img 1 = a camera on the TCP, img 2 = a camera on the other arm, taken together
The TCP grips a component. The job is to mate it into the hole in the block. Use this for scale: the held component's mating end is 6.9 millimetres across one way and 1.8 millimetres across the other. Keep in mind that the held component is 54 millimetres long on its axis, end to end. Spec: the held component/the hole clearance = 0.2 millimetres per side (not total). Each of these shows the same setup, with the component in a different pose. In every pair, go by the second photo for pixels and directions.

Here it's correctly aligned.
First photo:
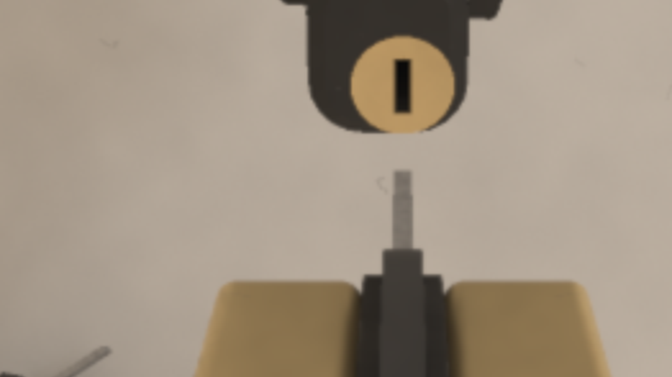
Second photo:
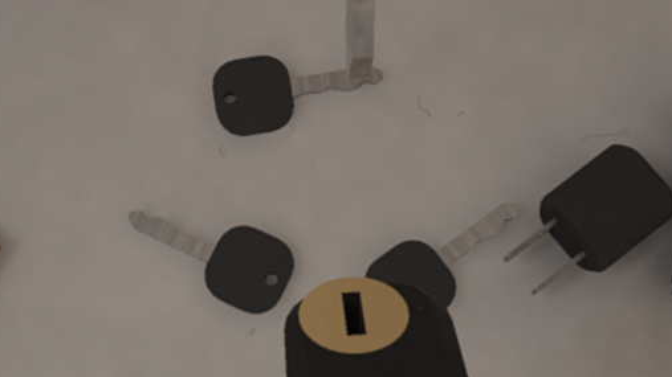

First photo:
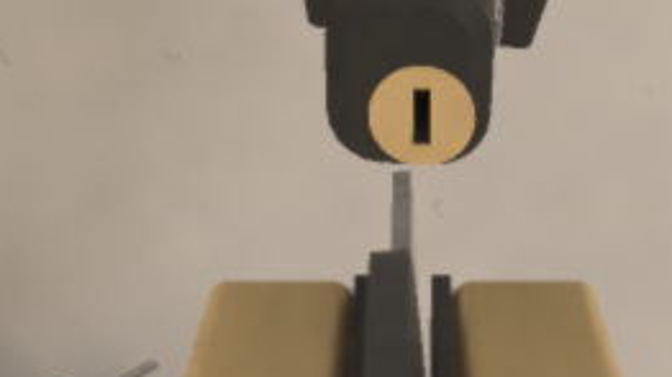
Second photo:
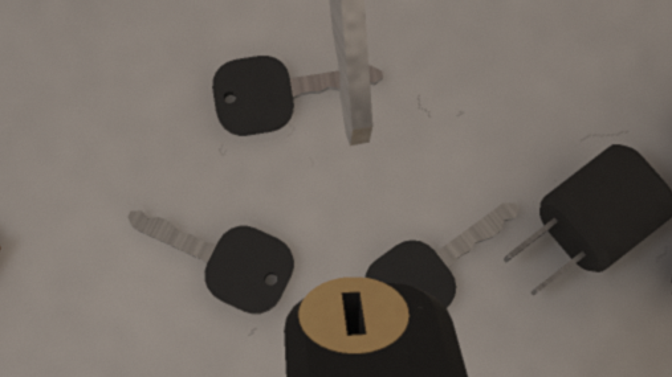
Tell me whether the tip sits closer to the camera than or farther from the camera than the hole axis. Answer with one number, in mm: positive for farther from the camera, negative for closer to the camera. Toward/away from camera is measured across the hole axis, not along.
-1.5

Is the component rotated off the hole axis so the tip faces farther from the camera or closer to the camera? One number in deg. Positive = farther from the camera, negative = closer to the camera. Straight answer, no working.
0
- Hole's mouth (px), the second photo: (353, 313)
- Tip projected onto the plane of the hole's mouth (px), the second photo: (354, 322)

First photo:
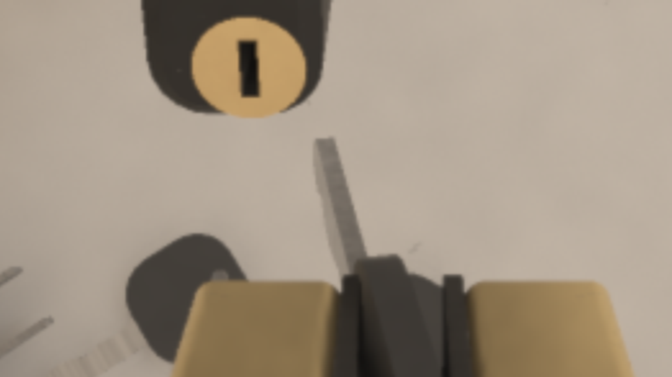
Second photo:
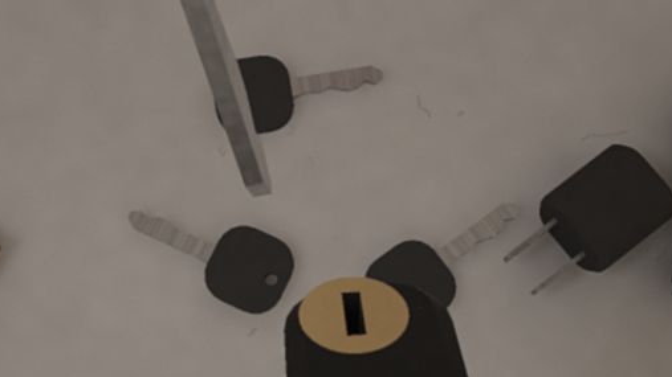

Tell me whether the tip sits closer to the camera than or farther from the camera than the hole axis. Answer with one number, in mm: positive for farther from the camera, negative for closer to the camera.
-0.3

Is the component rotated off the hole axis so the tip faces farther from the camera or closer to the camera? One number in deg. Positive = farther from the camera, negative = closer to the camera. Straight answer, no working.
1
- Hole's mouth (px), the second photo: (353, 313)
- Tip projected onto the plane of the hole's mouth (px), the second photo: (274, 317)
